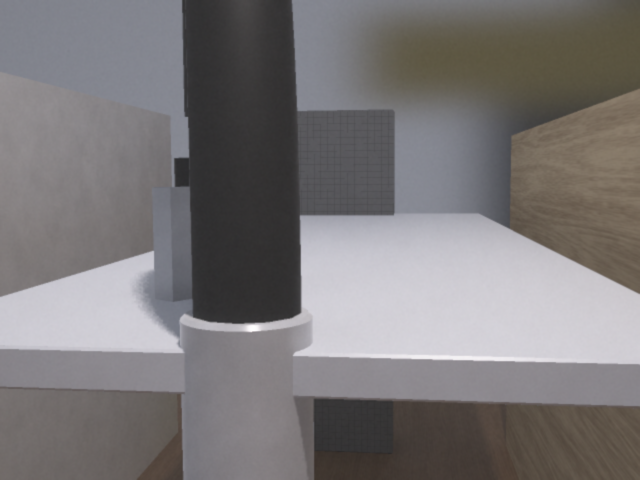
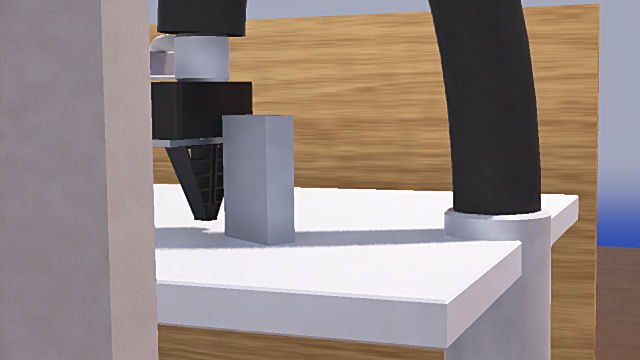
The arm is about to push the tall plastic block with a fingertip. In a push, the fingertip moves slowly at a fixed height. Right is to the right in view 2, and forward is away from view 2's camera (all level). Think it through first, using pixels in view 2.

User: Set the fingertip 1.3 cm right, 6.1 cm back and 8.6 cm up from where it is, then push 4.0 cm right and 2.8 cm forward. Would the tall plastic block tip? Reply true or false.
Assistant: Center of mass: [257, 177]
Path: [211, 123] to [263, 121]
The push is 9.8 cm up, and the edge of the base is 1.3 cm past the center of mass.
Tipping takes table friction over about 0.1, and most tables have more.
Answer: true
